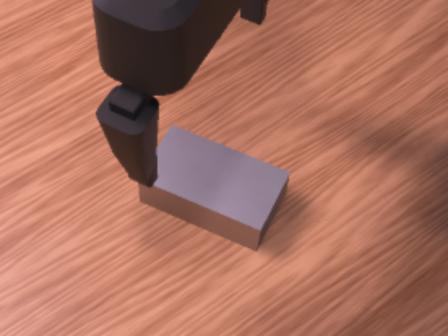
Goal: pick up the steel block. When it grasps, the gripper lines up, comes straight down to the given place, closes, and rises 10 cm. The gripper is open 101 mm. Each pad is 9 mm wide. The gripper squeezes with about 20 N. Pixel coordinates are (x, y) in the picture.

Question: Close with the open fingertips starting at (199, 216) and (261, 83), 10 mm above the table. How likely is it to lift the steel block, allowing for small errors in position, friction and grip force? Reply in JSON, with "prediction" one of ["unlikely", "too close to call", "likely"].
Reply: {"prediction": "too close to call"}
